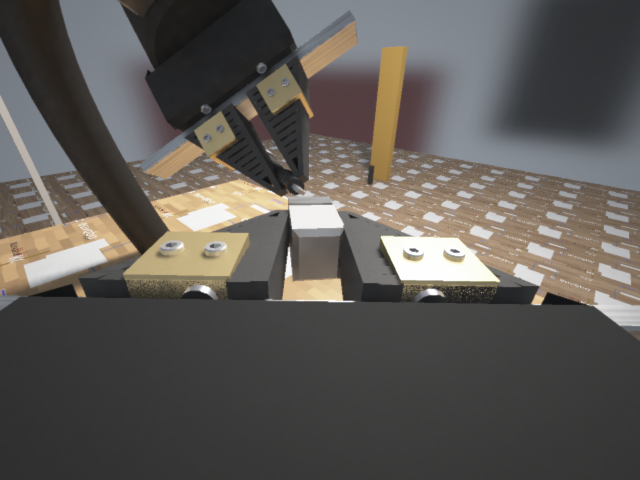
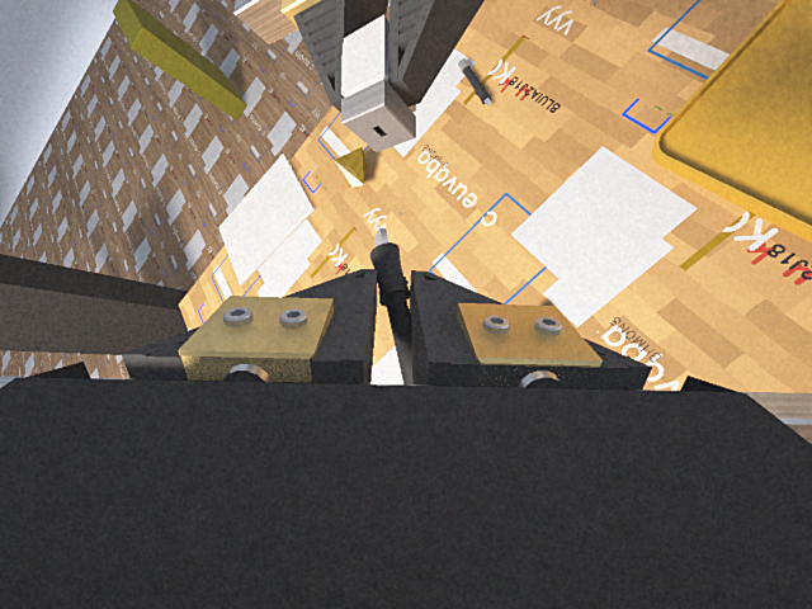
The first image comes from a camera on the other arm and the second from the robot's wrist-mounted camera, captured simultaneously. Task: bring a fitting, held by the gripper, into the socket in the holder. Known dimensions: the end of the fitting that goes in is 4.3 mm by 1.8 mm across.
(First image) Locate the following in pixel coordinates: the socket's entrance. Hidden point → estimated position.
(308, 218)
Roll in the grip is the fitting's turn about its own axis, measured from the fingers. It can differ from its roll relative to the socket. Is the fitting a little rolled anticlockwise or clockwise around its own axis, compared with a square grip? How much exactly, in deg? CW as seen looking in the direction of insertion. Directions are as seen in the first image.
22° clockwise
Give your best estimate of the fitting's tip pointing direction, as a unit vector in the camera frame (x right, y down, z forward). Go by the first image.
[0.43, 0.52, -0.74]
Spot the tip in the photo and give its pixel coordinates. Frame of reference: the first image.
(301, 192)
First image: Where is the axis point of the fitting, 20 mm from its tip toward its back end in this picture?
(286, 176)
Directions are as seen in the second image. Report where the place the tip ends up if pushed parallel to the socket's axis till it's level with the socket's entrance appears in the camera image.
(380, 131)
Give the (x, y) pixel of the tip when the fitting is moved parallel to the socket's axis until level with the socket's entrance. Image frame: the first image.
(308, 218)
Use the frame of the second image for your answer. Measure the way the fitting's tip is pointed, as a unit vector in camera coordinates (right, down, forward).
[-0.22, -0.89, 0.39]
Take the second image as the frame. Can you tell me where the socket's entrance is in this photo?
(379, 131)
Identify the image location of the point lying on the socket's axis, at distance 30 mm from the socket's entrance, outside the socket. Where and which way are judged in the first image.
(301, 192)
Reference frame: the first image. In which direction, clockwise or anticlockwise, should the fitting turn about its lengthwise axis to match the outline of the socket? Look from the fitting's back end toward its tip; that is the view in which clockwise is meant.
anticlockwise
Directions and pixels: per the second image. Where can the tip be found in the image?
(379, 233)
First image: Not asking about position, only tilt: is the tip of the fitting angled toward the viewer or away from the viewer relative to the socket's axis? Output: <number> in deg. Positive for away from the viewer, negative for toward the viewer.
+11
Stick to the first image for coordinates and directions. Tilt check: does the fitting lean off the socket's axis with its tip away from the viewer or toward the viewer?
away
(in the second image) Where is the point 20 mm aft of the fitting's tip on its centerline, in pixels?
(395, 298)
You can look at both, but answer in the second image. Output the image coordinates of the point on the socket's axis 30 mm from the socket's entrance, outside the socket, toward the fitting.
(379, 232)
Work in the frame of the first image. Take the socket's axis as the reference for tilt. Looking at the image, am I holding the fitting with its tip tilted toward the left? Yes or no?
No
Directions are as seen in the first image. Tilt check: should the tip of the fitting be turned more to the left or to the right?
left
